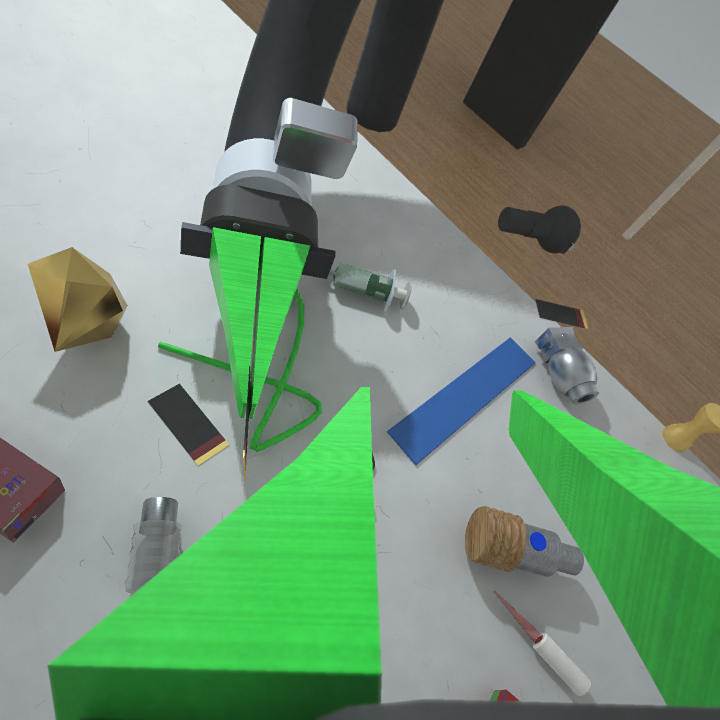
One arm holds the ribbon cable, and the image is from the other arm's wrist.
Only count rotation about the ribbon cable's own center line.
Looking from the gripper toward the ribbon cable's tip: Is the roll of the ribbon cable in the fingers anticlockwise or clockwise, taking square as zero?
Clockwise
